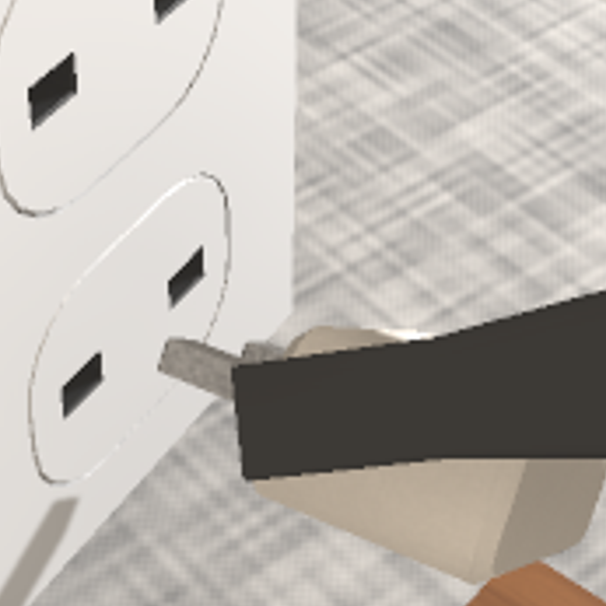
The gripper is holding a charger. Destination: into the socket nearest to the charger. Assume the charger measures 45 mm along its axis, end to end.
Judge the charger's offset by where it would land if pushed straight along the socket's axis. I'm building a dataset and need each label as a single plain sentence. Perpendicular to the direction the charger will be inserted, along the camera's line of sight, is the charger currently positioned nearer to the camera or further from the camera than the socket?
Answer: It is positioned nearer to the camera.
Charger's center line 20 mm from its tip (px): [360, 412]
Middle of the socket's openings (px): [136, 329]
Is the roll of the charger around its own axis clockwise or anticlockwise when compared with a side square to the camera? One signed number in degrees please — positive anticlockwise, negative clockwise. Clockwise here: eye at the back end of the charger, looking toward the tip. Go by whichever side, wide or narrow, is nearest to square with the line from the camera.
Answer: 8
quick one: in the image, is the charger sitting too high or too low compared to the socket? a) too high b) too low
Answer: a
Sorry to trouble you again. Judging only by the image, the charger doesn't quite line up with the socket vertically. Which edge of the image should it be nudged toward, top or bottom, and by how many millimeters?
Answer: Bottom, 1.2 mm
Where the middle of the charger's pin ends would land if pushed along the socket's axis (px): [134, 318]
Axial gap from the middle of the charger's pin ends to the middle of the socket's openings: 0.0115 m
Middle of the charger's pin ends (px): [212, 354]
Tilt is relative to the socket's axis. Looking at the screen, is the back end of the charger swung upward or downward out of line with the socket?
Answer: upward
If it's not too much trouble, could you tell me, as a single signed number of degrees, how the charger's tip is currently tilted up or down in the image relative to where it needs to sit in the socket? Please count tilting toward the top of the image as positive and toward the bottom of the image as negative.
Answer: -3°
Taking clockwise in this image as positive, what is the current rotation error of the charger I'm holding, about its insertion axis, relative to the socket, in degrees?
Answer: +42°
